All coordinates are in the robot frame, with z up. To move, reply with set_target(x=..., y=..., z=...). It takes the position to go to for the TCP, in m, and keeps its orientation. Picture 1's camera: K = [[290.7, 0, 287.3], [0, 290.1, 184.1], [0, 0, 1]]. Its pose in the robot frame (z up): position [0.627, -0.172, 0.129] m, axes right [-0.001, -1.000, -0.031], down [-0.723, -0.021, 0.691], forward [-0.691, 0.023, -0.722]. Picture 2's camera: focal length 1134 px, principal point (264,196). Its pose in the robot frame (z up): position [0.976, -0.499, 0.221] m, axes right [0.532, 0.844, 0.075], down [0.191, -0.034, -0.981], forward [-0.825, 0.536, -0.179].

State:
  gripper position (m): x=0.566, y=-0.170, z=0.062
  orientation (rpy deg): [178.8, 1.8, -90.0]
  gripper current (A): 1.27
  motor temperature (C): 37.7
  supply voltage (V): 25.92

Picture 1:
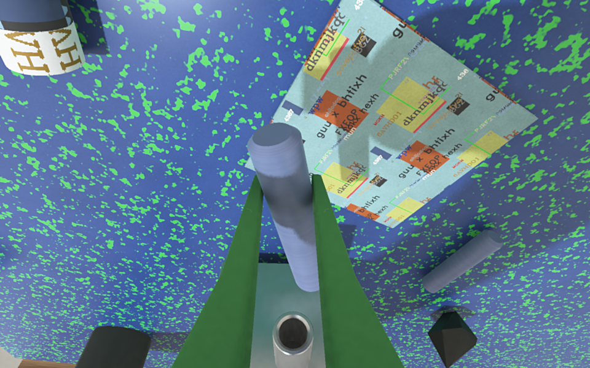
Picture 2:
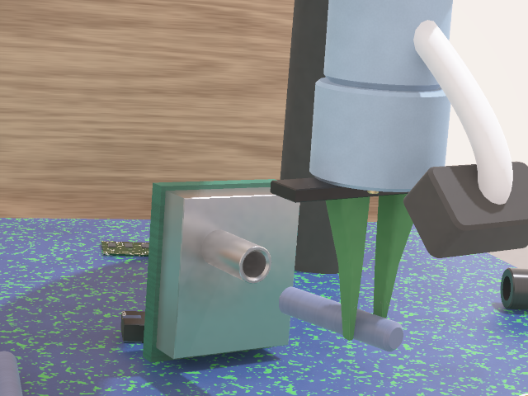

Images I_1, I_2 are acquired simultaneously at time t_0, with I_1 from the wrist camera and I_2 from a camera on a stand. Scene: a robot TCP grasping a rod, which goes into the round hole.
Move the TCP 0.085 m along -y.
set_target(x=0.566, y=-0.255, z=0.062)
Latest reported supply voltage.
25.92 V
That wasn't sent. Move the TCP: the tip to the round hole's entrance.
set_target(x=0.523, y=-0.163, z=0.069)
